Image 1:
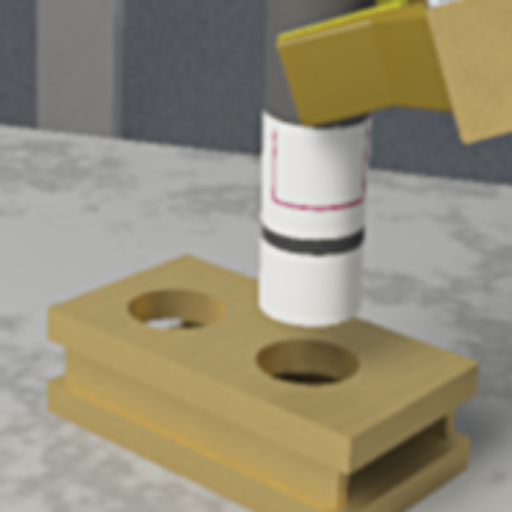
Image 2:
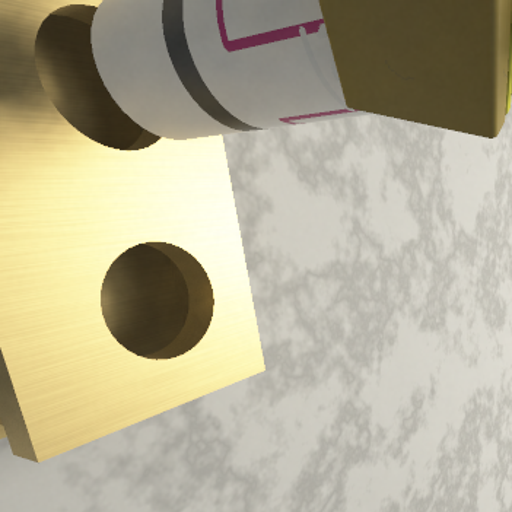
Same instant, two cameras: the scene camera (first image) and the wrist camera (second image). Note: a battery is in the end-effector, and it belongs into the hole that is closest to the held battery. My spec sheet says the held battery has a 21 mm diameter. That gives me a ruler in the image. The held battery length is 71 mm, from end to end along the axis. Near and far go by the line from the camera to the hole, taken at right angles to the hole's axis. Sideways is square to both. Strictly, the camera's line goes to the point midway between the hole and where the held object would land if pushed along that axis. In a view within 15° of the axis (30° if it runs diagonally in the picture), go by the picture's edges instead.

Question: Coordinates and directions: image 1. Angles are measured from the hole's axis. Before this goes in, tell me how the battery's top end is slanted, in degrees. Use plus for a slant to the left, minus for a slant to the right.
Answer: +2°

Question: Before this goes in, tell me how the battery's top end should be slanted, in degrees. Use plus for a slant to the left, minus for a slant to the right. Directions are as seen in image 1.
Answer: -2°

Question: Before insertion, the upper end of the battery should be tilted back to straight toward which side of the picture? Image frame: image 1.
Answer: Right
